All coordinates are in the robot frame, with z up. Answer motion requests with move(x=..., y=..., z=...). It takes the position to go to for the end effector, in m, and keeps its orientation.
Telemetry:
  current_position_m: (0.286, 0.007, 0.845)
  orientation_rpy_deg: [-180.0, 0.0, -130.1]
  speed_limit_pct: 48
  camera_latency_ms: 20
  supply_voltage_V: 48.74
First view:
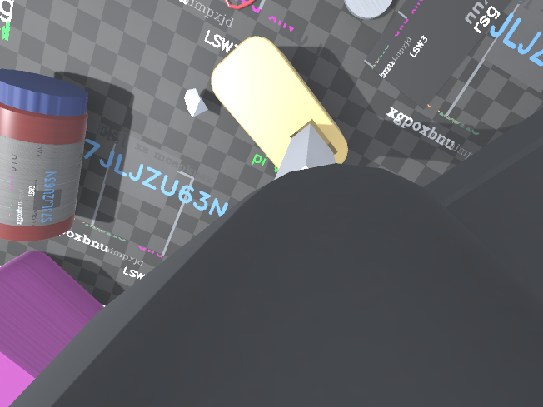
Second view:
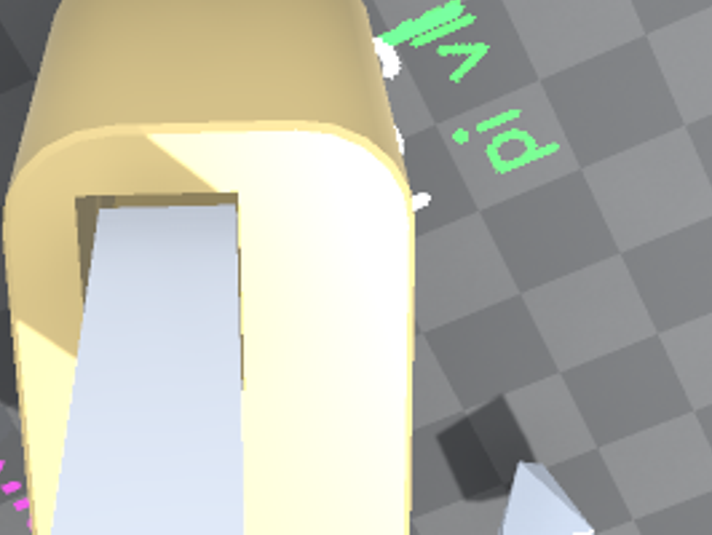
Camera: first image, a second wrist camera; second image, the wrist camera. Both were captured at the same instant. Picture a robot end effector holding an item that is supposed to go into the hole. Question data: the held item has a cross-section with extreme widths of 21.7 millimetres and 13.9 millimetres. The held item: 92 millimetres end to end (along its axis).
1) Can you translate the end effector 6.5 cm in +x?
move(x=0.351, y=0.007, z=0.845)
